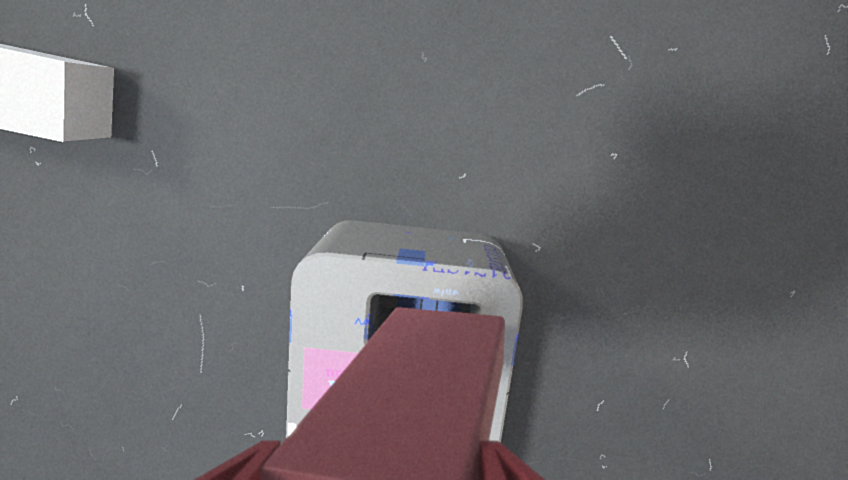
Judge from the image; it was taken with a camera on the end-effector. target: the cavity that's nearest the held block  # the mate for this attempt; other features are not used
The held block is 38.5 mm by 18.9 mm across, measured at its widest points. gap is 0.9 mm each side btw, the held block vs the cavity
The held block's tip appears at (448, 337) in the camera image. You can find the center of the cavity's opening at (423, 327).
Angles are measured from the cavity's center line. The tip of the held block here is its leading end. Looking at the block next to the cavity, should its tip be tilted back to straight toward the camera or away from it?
Its tip should be tilted back toward the camera.
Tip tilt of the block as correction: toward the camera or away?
As correction, the tip should be tilted 2° toward the camera.
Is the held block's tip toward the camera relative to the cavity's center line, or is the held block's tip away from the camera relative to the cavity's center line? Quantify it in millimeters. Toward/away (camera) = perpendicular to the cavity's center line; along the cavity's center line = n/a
Toward, 0.2 mm
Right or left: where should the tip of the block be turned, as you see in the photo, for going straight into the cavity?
left
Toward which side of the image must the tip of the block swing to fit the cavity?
Left
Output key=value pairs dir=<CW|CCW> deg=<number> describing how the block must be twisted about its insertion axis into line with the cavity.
dir=CW deg=6
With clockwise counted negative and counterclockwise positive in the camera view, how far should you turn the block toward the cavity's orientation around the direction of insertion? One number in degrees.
-6°
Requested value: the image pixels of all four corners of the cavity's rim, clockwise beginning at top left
(370, 294), (482, 306), (475, 358), (366, 347)
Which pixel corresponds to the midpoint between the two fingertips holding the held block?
(379, 460)
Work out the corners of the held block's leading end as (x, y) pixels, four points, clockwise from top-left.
(394, 306), (505, 316), (503, 368), (394, 356)
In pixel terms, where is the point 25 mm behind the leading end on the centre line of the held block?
(432, 370)
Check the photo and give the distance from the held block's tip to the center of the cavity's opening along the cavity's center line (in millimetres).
8.5 mm
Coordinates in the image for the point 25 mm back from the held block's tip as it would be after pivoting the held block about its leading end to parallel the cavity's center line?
(449, 374)
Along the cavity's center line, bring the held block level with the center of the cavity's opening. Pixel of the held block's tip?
(447, 326)
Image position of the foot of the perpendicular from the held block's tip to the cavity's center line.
(423, 337)
